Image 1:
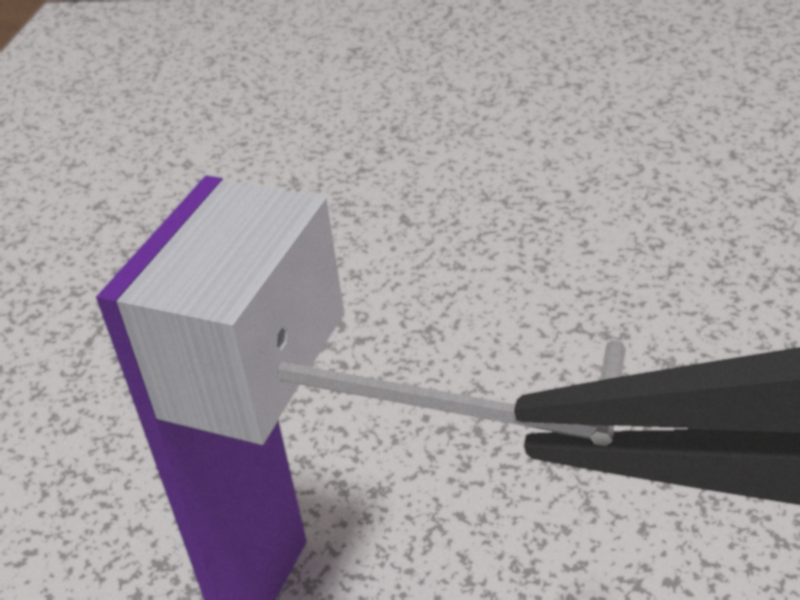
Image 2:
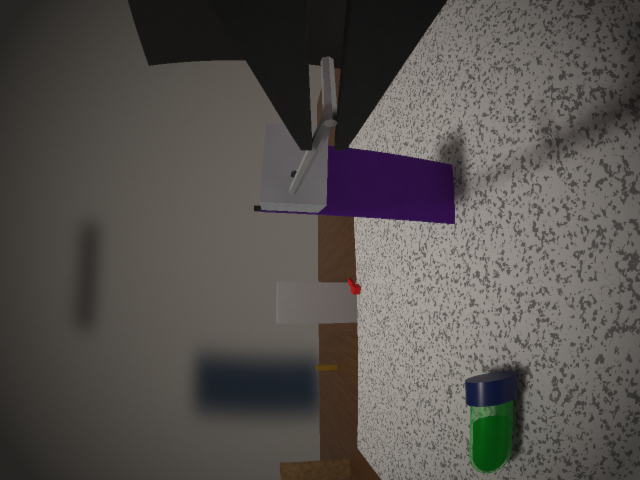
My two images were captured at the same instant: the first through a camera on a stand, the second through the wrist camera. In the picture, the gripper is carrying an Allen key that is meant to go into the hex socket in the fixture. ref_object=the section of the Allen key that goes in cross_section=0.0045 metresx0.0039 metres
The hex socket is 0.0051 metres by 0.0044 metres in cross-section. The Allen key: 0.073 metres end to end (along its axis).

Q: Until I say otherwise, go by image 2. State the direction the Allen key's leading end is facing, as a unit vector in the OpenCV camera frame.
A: [-0.25, 0.15, 0.96]

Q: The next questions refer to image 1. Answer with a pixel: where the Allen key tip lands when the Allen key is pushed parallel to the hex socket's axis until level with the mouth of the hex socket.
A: [259, 366]

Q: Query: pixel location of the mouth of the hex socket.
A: [282, 338]

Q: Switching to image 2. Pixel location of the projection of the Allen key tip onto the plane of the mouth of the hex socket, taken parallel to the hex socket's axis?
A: [292, 193]

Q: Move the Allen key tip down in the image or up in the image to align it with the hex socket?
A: up

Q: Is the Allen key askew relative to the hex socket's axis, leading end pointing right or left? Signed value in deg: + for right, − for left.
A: -4

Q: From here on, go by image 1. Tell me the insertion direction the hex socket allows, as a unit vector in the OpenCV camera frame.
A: [-0.93, -0.17, 0.33]

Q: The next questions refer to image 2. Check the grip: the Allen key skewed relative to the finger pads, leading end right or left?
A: left

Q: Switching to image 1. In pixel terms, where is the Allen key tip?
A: [279, 371]

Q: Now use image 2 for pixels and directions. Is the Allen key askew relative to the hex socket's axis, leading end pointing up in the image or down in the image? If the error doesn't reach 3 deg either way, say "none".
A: down

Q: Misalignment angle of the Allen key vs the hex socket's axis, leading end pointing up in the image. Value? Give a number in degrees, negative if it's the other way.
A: -6

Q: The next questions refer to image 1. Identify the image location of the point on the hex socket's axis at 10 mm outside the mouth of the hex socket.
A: [321, 346]

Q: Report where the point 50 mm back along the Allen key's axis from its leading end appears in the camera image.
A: [502, 412]

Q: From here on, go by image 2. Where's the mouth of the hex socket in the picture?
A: [294, 174]

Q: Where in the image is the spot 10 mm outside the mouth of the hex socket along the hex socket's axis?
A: [296, 168]

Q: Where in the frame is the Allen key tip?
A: [292, 191]

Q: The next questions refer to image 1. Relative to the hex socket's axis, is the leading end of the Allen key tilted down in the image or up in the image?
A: down

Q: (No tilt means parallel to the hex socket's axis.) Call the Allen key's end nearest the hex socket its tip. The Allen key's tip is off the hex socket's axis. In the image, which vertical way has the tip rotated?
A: Down

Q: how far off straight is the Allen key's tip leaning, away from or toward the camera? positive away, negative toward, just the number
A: -7°

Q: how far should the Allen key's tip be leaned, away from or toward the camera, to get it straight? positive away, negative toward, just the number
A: +7°
